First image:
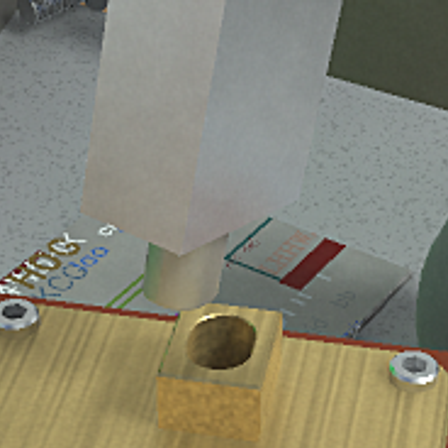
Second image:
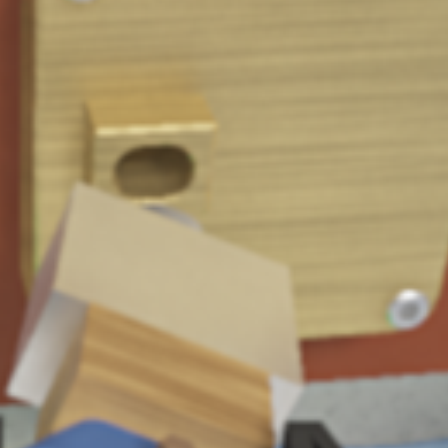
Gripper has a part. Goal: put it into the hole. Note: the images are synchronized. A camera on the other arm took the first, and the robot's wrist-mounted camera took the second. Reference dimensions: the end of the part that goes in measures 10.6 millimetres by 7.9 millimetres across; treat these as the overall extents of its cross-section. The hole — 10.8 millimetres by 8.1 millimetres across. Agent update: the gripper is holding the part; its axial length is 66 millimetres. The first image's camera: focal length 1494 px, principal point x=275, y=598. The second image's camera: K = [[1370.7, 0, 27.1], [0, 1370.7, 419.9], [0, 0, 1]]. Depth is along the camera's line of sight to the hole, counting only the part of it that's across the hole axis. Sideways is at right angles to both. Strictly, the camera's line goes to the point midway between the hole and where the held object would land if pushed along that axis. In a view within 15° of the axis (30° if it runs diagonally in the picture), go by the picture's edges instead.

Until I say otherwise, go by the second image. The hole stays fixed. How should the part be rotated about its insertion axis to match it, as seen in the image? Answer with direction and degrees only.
counterclockwise 21 degrees
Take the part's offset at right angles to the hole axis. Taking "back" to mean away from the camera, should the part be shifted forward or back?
forward
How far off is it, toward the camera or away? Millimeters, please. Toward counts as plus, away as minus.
-4.9 mm
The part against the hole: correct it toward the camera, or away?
toward the camera
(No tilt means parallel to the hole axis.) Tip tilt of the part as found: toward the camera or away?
As found, the tip is tilted 12° away from the camera.
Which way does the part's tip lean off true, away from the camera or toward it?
Away
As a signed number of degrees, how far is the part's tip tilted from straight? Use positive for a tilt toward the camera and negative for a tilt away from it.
-12°
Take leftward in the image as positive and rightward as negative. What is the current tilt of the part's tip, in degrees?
-9°
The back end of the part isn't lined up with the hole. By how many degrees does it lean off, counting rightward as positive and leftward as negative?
-9°
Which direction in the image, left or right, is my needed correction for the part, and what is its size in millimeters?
Right, 1.7 mm
